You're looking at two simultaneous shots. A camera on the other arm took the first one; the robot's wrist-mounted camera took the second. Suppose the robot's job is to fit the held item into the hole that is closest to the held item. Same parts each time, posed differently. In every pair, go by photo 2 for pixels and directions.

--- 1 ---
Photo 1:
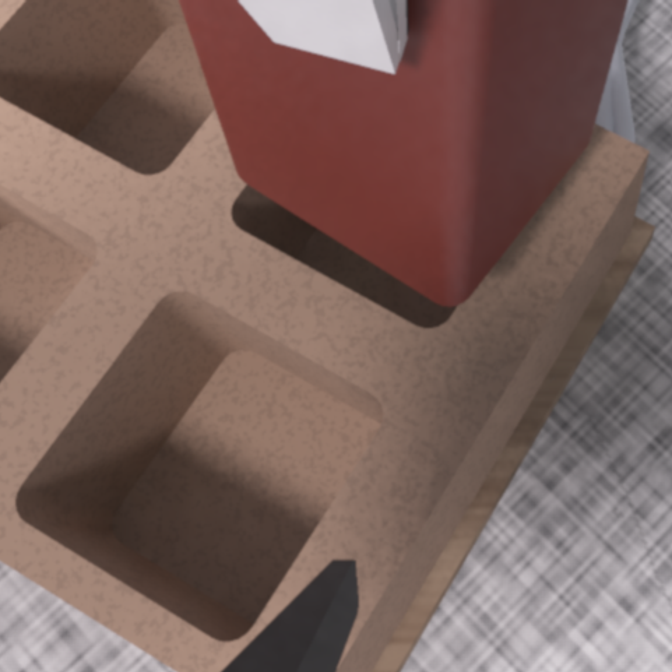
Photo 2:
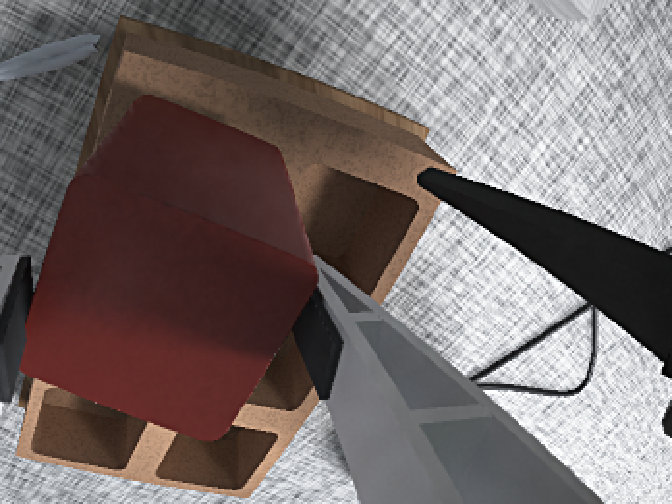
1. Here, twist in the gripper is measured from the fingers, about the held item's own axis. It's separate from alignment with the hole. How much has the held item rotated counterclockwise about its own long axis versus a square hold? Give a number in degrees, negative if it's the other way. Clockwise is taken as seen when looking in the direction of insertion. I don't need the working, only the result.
-19

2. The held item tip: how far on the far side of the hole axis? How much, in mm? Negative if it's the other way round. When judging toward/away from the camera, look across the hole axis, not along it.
-6.5
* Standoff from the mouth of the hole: 13.6 mm

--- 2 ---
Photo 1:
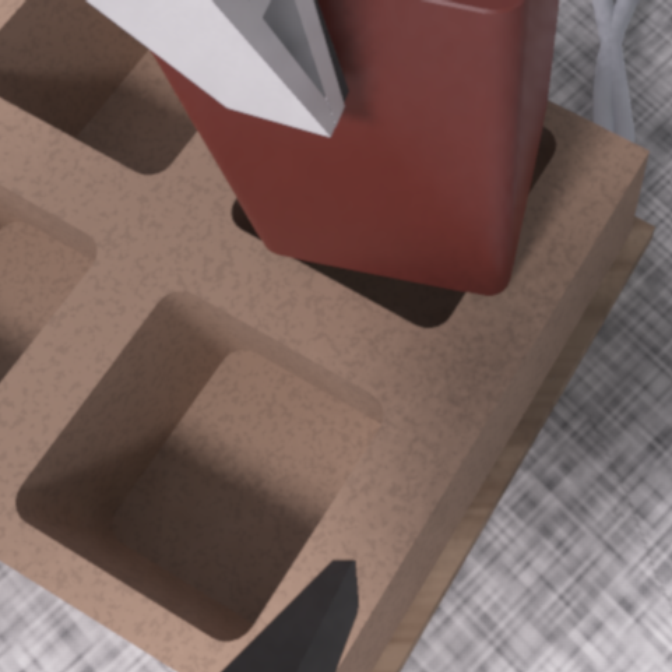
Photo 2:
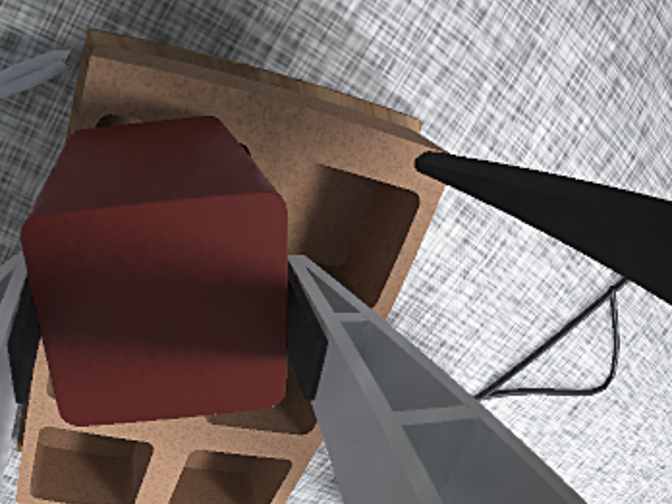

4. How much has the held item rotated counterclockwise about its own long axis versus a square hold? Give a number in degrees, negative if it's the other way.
7

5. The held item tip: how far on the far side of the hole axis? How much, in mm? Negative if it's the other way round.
-2.4
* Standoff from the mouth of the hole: 1.5 mm

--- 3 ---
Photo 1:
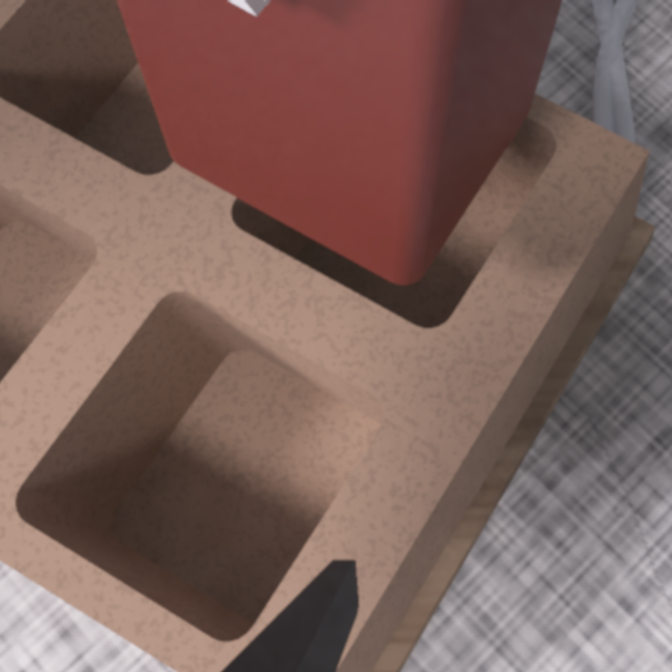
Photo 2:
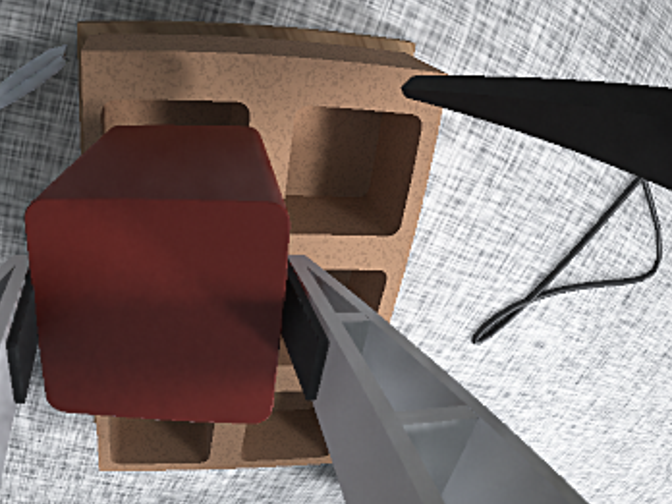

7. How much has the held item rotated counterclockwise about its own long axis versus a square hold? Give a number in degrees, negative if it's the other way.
2

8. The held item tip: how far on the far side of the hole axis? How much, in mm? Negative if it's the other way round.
3.0
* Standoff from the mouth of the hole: 16.6 mm

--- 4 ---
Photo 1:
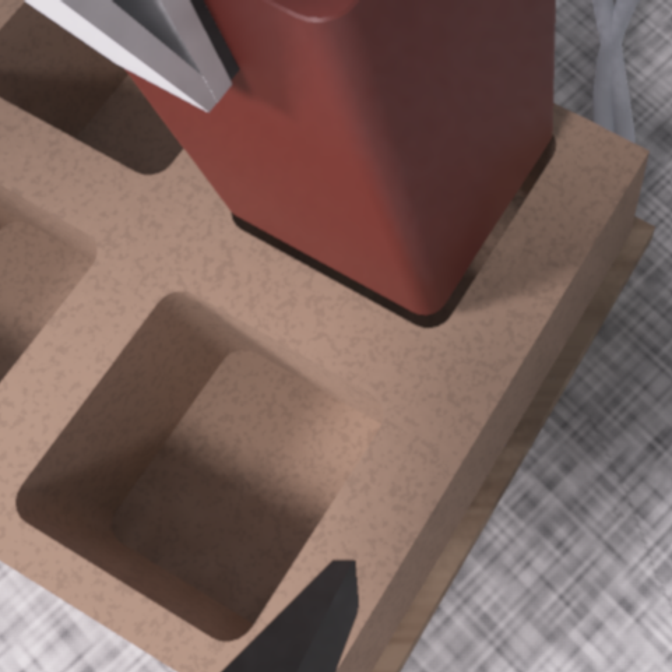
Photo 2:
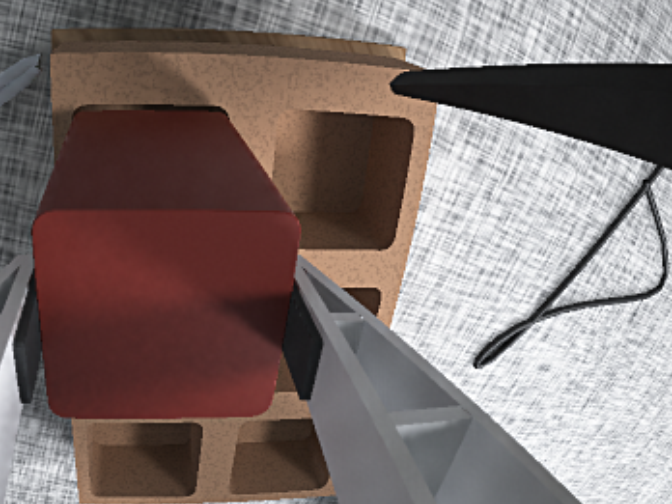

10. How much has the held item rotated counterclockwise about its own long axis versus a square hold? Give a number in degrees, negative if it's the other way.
0

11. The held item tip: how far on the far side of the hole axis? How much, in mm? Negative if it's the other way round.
0.0
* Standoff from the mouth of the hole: 4.5 mm

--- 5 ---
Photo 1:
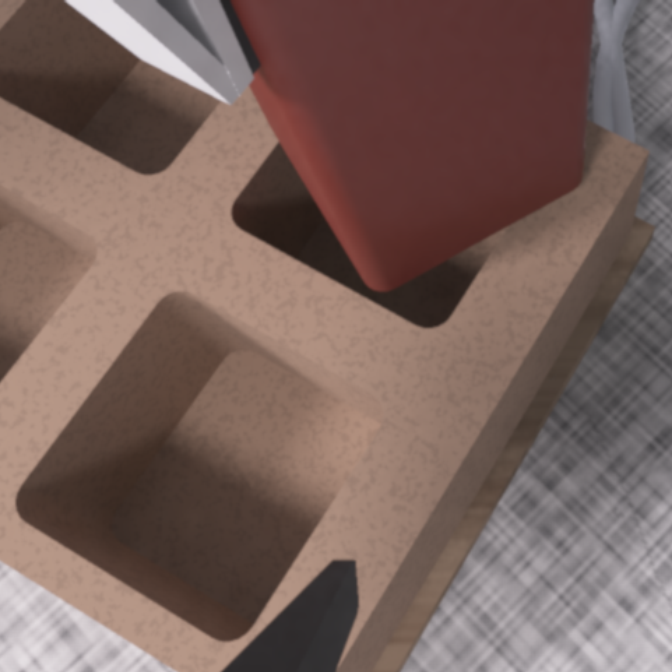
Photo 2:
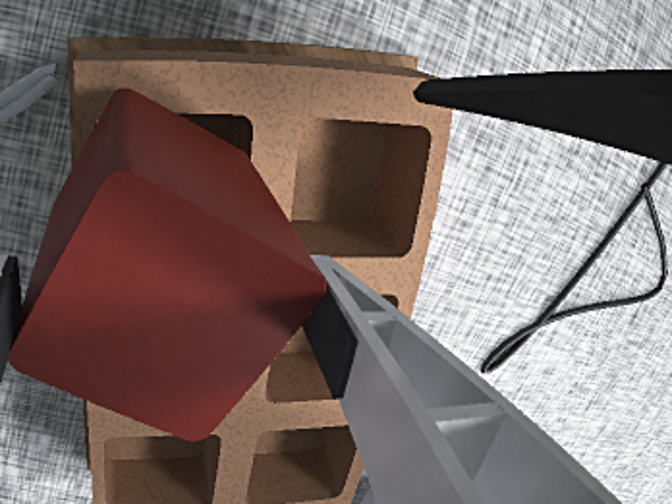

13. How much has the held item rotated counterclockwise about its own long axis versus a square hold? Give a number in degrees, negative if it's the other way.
-29

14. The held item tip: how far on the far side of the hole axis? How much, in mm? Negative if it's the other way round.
-3.7
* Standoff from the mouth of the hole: 1.9 mm

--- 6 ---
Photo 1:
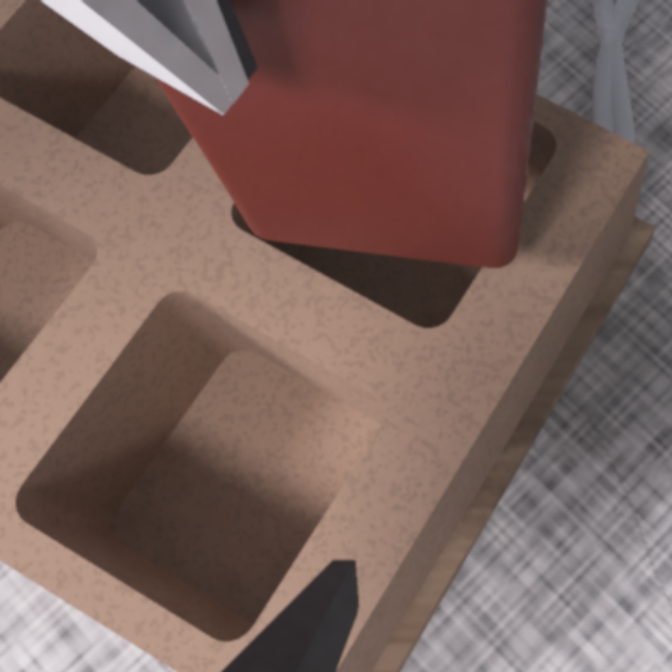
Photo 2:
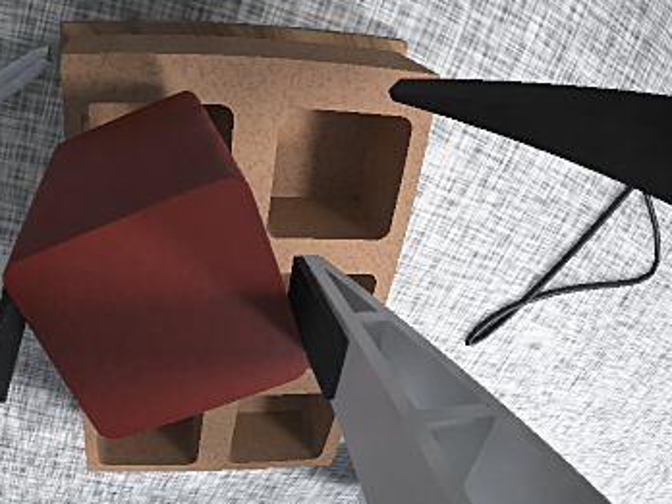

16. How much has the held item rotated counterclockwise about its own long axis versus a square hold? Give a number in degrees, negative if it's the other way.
24

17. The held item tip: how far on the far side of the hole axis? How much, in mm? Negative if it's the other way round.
-2.0
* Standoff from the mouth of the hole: 12.4 mm
